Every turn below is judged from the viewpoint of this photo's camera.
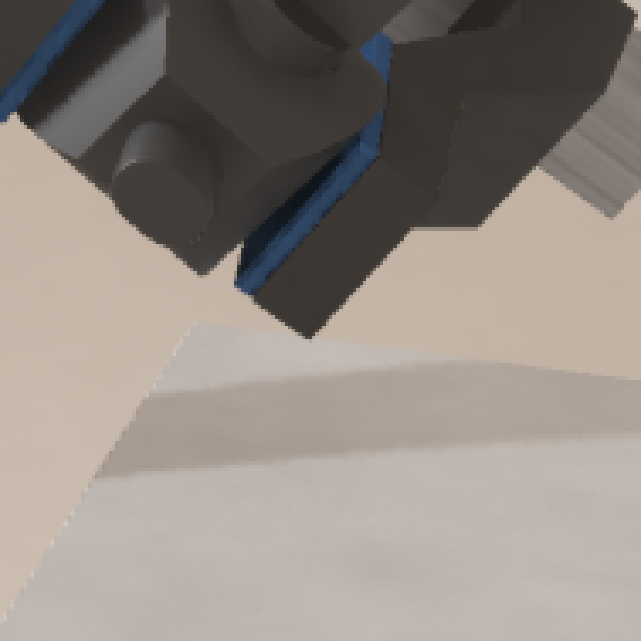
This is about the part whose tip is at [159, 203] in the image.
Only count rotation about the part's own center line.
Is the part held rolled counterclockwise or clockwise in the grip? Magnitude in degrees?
5 degrees clockwise
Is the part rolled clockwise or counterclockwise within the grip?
clockwise
